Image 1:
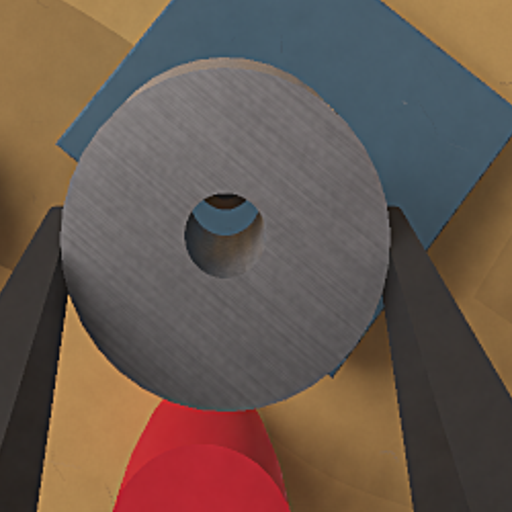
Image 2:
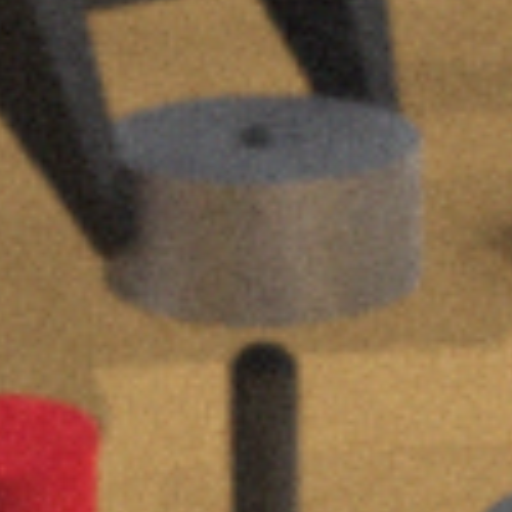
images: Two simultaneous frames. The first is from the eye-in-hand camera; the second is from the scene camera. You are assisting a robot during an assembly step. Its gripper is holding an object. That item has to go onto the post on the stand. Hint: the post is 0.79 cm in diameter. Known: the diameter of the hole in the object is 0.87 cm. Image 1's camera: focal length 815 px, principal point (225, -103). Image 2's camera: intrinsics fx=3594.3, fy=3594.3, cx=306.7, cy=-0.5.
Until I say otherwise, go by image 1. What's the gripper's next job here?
It's lined up and straight, so guide it straight on.
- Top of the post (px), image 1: (225, 183)
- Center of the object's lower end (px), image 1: (225, 199)
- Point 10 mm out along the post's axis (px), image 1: (225, 201)
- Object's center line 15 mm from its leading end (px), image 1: (225, 233)
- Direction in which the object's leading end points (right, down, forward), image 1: [0.00, 0.12, 0.99]
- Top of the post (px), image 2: (263, 347)
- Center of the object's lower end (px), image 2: (261, 275)
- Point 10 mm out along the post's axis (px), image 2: (262, 261)
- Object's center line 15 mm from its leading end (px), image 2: (260, 144)
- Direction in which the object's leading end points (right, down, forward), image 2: [0.01, 0.97, 0.24]
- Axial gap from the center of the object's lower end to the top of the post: 0.8 cm
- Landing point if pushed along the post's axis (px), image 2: (262, 347)
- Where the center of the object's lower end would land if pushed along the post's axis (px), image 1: (225, 184)

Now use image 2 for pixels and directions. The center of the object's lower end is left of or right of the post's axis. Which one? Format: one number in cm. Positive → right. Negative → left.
0.0

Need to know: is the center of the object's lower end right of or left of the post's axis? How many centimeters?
0.0 cm
